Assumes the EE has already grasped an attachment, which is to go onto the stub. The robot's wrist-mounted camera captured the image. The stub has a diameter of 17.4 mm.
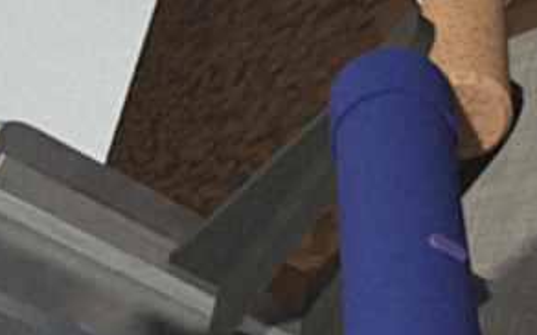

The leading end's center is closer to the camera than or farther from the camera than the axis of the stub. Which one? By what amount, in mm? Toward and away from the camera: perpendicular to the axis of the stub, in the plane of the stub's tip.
4.0 mm closer
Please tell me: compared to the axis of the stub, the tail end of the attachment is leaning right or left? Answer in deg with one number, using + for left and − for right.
-6
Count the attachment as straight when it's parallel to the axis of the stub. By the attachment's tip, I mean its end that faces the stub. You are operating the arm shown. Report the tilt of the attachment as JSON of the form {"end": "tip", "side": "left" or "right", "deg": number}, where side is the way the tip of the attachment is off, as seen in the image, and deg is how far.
{"end": "tip", "side": "left", "deg": 6}
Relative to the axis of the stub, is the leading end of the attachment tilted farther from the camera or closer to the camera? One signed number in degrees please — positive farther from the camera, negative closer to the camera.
-5
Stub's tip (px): [464, 120]
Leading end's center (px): [390, 102]
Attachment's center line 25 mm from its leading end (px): [399, 200]
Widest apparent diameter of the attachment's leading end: 122 px
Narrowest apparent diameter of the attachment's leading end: 104 px
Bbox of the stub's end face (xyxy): [423, 83, 504, 155]
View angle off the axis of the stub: 32 degrees
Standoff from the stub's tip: 1.6 mm
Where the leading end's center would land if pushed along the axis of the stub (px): [390, 97]
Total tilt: 8 degrees
